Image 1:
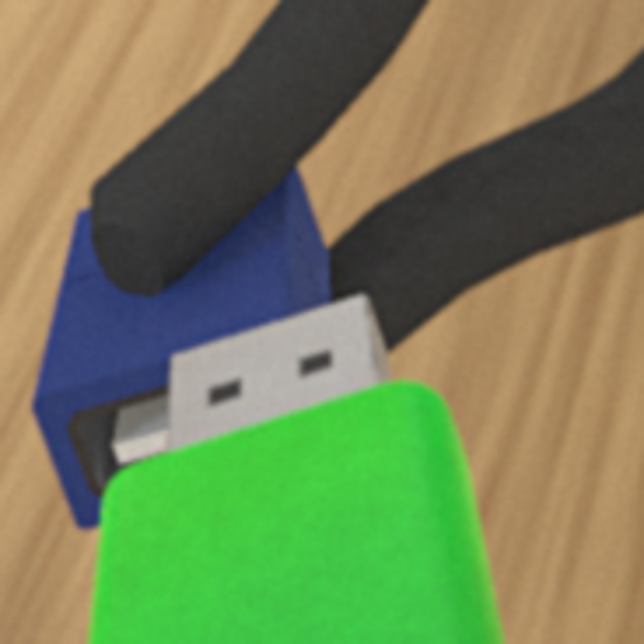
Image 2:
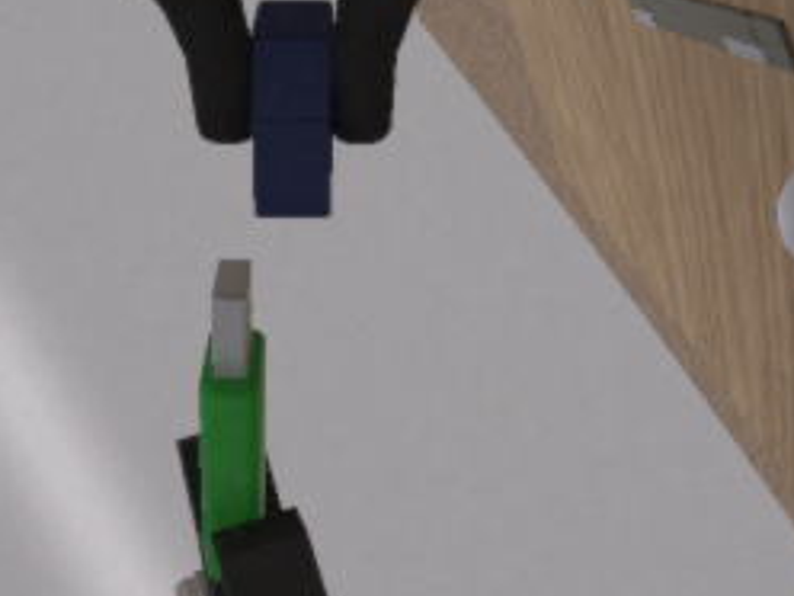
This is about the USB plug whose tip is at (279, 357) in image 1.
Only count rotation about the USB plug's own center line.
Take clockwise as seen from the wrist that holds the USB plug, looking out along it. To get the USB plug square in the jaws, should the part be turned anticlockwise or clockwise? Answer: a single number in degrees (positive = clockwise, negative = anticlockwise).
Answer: 18
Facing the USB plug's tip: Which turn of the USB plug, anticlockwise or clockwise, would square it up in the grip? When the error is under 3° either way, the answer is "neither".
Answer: Anticlockwise
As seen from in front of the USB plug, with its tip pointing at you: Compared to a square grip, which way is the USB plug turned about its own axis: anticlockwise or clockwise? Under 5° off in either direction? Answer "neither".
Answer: Clockwise
